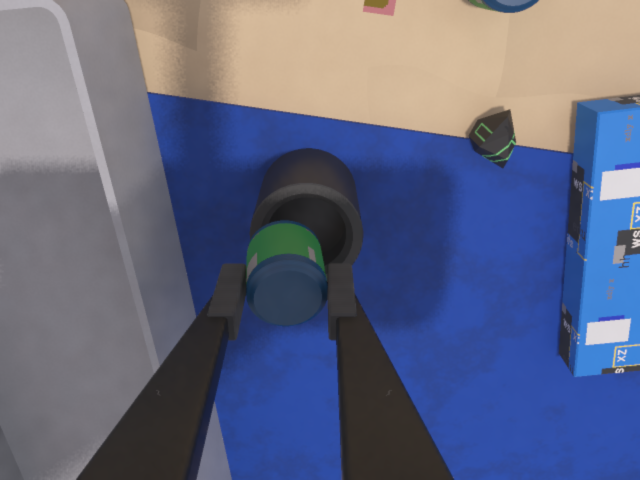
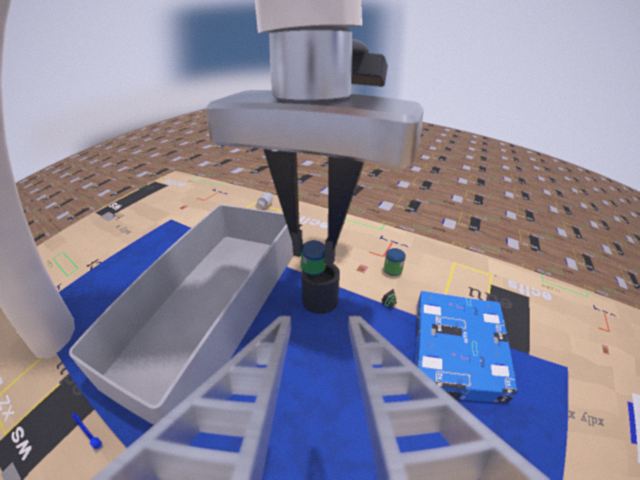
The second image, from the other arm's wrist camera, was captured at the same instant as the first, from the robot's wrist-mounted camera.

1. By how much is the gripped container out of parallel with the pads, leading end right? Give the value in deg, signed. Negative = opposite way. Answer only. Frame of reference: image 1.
-6

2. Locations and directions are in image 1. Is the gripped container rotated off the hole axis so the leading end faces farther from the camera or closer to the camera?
closer

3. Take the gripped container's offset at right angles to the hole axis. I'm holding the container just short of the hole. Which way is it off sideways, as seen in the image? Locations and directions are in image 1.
Left.

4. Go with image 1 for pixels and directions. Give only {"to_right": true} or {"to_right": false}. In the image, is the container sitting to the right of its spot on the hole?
{"to_right": false}

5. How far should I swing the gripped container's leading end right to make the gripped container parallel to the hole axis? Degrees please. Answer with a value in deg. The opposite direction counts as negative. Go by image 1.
6

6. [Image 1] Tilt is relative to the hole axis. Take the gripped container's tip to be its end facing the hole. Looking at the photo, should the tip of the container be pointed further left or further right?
It should be pointed further right.

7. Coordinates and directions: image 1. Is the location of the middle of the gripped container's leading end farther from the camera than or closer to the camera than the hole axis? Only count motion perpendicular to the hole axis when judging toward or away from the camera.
farther
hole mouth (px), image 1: (306, 237)
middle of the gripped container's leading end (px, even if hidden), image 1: (283, 249)
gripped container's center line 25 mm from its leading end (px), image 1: (287, 298)
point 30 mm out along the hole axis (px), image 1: (304, 285)
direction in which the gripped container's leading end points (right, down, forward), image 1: [-0.10, -0.51, 0.85]
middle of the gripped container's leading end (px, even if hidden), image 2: (312, 267)
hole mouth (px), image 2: (320, 271)
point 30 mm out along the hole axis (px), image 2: (321, 244)
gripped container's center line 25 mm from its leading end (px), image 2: (314, 247)
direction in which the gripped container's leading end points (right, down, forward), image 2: [-0.07, 0.74, 0.67]
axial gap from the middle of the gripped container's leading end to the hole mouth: 3.9 mm
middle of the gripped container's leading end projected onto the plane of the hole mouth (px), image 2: (312, 271)
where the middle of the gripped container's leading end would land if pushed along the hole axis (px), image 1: (284, 243)

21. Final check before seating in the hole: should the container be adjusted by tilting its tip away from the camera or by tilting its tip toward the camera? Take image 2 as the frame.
It should be adjusted by tilting its tip 8° toward the camera.

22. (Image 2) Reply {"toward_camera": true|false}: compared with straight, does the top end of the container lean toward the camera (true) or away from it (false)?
{"toward_camera": true}
